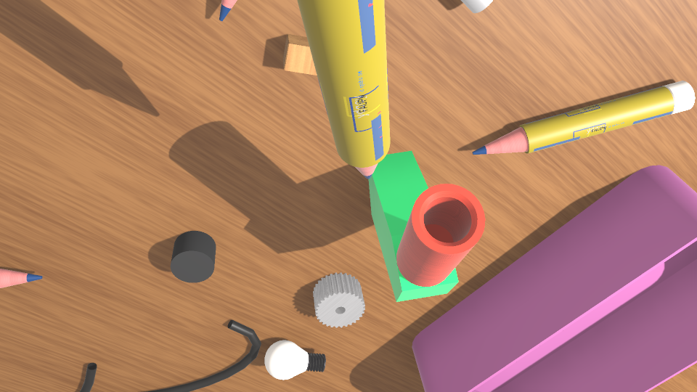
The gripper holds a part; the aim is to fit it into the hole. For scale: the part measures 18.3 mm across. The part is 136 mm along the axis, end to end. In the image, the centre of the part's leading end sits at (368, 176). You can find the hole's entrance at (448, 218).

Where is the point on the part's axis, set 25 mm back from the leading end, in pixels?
(364, 151)
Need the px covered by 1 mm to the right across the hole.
2.6
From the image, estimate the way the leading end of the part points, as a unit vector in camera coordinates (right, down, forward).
[0.09, 0.32, 0.94]
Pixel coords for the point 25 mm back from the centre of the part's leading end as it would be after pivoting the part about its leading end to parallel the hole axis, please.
(370, 150)
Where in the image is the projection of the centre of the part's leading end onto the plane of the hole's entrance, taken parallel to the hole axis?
(367, 181)
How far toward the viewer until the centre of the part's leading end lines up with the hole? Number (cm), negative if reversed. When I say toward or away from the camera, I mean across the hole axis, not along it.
0.5
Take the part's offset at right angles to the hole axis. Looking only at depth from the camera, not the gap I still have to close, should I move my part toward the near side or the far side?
Toward the near side.
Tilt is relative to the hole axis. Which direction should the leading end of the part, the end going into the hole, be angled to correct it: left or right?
left
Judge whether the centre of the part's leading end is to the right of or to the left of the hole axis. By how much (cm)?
3.4 cm left
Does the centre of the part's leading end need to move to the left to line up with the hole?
No
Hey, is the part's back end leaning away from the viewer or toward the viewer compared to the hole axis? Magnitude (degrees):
1.8 degrees toward
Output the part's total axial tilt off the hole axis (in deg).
5.3
